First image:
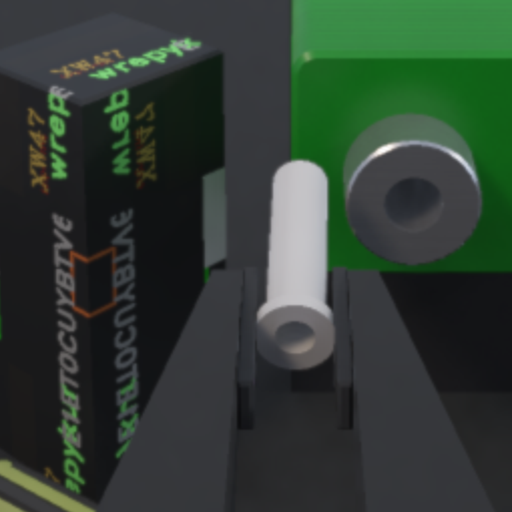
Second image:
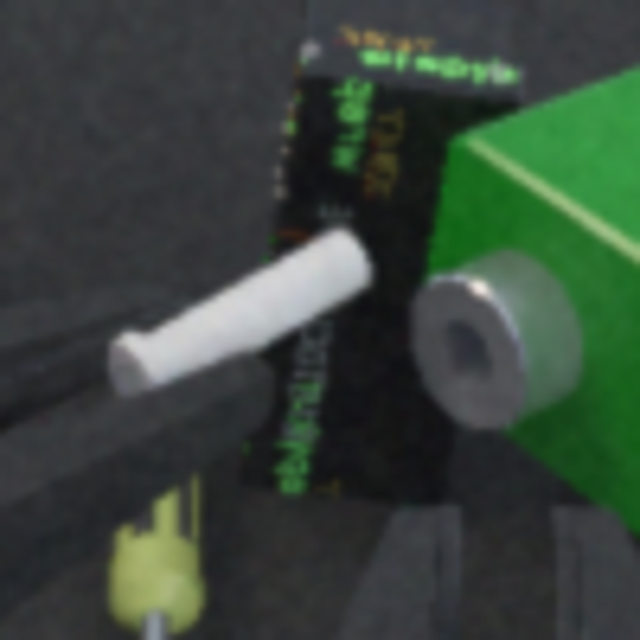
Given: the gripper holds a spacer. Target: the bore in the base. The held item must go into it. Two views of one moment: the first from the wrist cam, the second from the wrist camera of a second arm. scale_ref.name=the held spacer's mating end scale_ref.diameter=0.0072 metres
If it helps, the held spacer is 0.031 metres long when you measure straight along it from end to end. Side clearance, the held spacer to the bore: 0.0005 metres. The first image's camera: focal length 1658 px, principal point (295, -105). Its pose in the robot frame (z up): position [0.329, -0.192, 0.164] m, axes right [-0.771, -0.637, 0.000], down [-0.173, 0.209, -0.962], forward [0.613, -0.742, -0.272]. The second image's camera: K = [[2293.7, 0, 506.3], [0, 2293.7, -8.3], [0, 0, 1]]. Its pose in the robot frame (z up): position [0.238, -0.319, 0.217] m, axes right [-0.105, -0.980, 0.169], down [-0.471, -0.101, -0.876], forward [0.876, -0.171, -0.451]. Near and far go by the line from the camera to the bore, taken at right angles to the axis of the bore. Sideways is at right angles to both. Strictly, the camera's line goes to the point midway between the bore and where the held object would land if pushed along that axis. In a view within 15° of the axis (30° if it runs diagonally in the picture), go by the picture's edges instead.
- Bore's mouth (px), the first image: (413, 204)
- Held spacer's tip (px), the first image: (300, 183)
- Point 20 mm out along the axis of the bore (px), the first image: (424, 276)
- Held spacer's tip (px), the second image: (348, 259)
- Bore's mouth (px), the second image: (466, 354)
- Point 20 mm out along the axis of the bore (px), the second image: (337, 415)
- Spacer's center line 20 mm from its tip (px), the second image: (210, 337)
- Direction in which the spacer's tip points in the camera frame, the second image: [0.72, -0.36, 0.59]
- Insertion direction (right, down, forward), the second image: [0.69, -0.22, 0.69]
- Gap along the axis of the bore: 5.2 mm
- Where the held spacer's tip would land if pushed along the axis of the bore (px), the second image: (381, 246)
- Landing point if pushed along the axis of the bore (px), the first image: (300, 166)
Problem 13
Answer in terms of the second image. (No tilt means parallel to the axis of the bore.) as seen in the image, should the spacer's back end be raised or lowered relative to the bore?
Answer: it should be raised.
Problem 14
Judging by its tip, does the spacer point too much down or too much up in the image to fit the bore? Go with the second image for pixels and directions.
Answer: up
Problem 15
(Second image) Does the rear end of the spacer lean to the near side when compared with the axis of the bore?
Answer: No
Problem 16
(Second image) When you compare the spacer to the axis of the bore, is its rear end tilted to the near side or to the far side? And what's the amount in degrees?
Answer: 8° to the far side
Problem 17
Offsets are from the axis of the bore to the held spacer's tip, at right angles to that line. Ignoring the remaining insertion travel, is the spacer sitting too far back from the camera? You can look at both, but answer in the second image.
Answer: Yes.
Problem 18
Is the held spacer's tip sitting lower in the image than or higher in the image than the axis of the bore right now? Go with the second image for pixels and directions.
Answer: Higher
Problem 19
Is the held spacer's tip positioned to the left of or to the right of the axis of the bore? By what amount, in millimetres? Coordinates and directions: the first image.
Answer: 15.1 mm left
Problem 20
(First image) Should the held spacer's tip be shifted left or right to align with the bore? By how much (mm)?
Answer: 15.1 mm right
